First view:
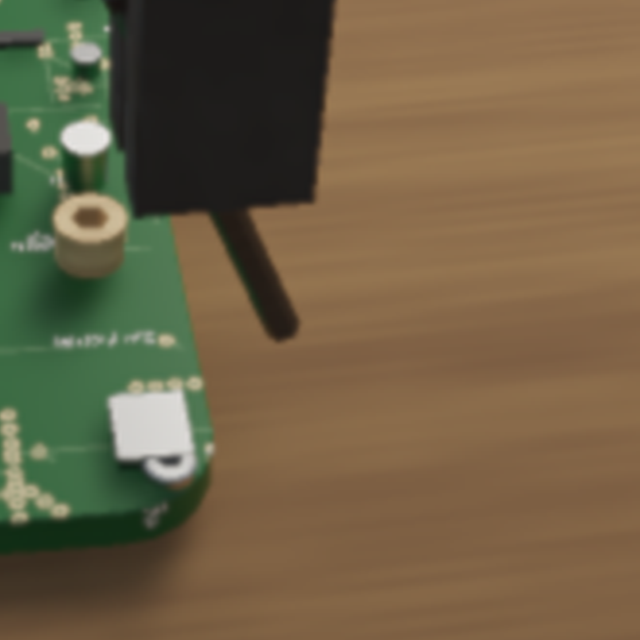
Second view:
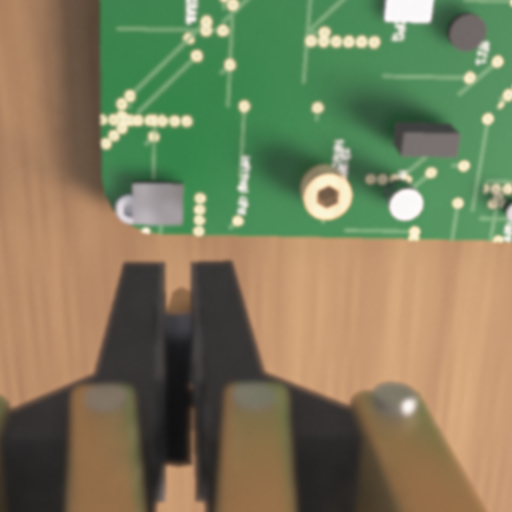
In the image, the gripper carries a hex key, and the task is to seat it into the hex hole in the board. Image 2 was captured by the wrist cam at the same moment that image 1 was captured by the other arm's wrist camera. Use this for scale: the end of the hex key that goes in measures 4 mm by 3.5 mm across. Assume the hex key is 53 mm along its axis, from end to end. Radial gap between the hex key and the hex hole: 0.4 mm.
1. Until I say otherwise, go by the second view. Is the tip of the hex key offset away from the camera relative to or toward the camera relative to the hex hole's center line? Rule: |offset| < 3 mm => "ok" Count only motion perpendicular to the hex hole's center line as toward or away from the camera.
Away
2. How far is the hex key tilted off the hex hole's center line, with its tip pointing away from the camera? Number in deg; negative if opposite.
21
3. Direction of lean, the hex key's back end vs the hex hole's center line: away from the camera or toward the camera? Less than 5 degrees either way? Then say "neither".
Toward
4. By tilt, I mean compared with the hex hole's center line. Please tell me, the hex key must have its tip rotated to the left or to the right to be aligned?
To the right.
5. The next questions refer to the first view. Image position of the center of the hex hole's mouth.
(90, 217)
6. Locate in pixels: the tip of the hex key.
(284, 330)
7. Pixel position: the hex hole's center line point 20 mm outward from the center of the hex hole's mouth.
(91, 82)
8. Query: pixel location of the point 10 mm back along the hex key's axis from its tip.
(255, 270)
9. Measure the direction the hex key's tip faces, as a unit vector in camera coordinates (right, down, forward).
[0.34, 0.69, 0.63]
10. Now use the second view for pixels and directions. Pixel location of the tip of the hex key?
(181, 297)
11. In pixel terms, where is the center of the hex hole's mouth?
(327, 197)
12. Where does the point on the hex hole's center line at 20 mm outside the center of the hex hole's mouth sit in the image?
(346, 239)
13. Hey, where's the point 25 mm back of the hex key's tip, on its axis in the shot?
(180, 309)
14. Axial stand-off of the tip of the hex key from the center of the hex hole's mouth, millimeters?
4.4 mm
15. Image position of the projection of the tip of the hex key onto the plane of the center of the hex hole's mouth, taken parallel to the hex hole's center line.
(181, 287)
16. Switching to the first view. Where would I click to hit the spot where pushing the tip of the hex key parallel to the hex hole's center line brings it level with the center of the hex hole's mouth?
(282, 359)
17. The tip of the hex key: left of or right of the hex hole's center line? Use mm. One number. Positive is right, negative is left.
22.3
